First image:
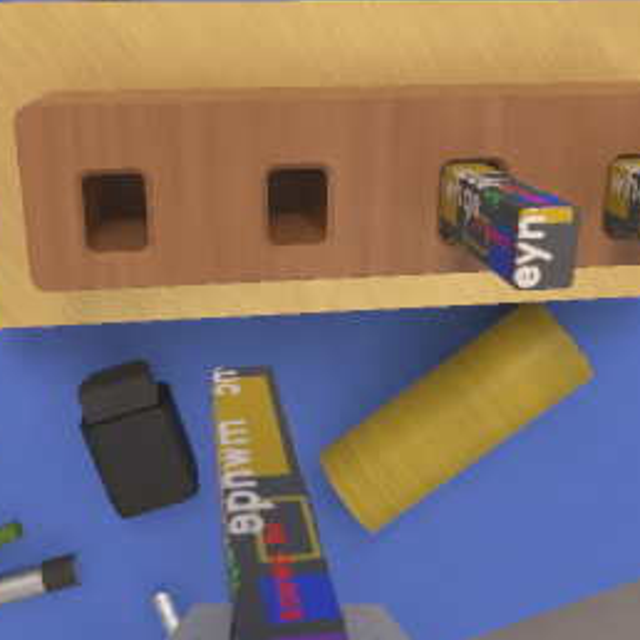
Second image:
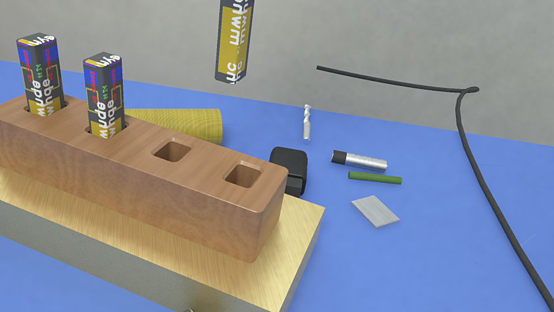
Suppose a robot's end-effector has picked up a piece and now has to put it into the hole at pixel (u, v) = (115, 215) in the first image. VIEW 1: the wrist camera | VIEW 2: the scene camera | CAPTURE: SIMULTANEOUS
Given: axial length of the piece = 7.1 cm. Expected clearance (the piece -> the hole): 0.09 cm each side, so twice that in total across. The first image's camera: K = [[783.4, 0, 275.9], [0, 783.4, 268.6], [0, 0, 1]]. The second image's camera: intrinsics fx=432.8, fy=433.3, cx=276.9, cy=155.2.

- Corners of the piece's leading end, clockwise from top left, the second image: (215, 79), (227, 71), (245, 76), (233, 85)
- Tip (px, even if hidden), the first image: (243, 402)
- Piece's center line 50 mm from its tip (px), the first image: (273, 577)
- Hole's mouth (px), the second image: (243, 173)
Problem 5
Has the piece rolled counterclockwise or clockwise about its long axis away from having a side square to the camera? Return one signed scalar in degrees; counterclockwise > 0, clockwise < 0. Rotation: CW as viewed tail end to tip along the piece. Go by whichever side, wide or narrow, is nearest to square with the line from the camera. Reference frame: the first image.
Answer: -8
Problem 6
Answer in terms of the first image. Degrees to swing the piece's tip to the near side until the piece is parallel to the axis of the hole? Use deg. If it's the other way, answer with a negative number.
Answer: 0
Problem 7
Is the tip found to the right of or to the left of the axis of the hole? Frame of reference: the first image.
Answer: Right
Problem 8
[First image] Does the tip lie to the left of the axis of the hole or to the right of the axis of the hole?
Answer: Right
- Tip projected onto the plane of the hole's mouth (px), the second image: (225, 134)
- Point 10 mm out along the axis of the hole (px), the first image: (111, 226)
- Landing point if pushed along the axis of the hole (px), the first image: (231, 334)
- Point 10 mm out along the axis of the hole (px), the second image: (245, 157)
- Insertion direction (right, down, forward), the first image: [-0.12, -0.30, 0.95]
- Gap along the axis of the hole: 34.7 mm
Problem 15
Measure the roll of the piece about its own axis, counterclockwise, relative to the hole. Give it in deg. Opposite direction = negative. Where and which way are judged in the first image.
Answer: 0
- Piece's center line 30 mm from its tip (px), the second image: (235, 21)
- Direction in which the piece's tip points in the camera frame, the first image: [-0.12, -0.30, 0.95]
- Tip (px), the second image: (230, 77)
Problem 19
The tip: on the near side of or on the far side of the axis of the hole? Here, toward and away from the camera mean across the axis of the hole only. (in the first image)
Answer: Far side
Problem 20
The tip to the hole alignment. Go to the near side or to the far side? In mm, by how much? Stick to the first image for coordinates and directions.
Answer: Near side, 28.4 mm
